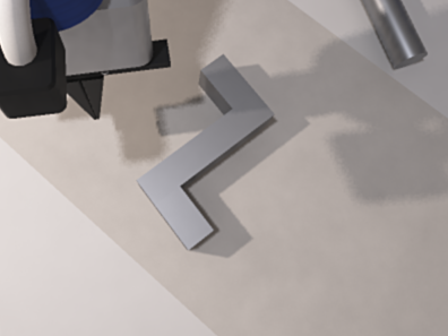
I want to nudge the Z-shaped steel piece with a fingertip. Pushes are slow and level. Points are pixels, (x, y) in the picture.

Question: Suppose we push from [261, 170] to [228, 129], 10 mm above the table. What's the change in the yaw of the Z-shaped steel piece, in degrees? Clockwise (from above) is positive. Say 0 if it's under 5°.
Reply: -20
